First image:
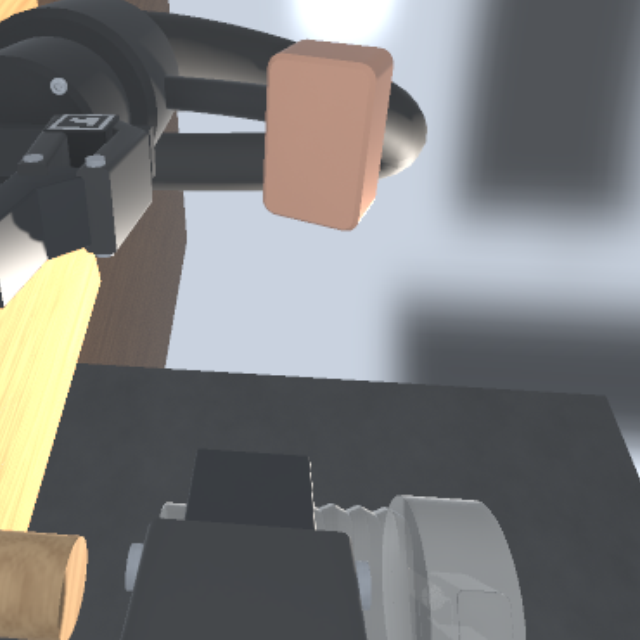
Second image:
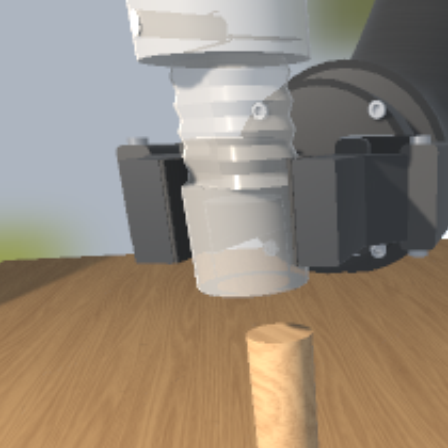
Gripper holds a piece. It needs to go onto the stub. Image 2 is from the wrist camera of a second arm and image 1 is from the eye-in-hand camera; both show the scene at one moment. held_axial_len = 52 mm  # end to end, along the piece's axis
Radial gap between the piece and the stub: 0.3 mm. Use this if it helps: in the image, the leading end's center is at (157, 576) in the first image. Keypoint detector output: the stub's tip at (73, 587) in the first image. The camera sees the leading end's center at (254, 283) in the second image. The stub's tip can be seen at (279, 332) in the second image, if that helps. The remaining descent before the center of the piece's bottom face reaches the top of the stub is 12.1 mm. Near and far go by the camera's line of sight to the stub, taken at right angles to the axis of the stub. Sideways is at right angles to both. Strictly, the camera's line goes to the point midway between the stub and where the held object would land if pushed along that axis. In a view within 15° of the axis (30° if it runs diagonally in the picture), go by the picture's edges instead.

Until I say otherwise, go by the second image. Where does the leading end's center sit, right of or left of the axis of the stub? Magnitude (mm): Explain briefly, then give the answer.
Leading end at (254, 283), stub at (279, 332)
Gap along the axis ≈ 12.1 mm
Pushed straight on, it lands at (259, 339)
Its miss has a component of 20.5 px left
Scale that way ≈ 4.75 px/mm
Offset = 20.5 / 4.75 = 4.3 mm
Answer: left, 4.3 mm
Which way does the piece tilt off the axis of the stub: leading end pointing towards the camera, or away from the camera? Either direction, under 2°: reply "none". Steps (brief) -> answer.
If it were straight, the piece would be seen about 77° from end-on
It's seen about 76° from end-on
Its tail end leans 77 - 76 = 1° towards the camera, so its leading end points away from the camera
Answer: none
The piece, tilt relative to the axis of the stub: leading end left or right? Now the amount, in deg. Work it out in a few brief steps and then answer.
Leading end at (254, 283)
30 mm back along its center line: (234, 120)
If it were straight, that would be at (239, 120)
The difference has a component of 5.0 px left
At about 5.62 px/mm, that's 5.0 / 5.62 = 0.9 mm
Its tail end leans asin(0.9 / 30) = 2° that way, so its leading end points right
Answer: right, 2°
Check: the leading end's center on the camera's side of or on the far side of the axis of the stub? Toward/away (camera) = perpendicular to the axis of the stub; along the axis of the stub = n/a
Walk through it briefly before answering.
The second image: leading end at (254, 283), stub at (279, 332)
The first image: leading end at (157, 576), stub at (73, 587)
Let g be the gap along the axis, d the offset away from the second image's camera, and s the offset to the right in the second image
s ≈ -4.3 mm
In the second image it looks 10.3 mm out along the axis: 0.95 g + 0.3 d + 0.01 s = 10.3
In the first image it looks -2.5 mm across the axis (down is positive): 0.95 d - 0.3 s = -2.5
Solving: g = 12.1 mm, d = -4.0 mm
Answer: camera's side
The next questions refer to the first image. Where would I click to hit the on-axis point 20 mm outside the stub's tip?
(202, 598)
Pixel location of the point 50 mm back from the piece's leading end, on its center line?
(468, 599)
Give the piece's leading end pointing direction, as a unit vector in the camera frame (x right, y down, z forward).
[-1.00, -0.06, 0.03]
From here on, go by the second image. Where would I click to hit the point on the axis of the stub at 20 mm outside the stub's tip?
(272, 239)
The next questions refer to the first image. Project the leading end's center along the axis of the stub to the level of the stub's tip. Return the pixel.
(84, 570)
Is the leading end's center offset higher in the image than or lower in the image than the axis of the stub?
higher
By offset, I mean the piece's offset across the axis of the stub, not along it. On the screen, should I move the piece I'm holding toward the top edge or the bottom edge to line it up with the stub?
bottom
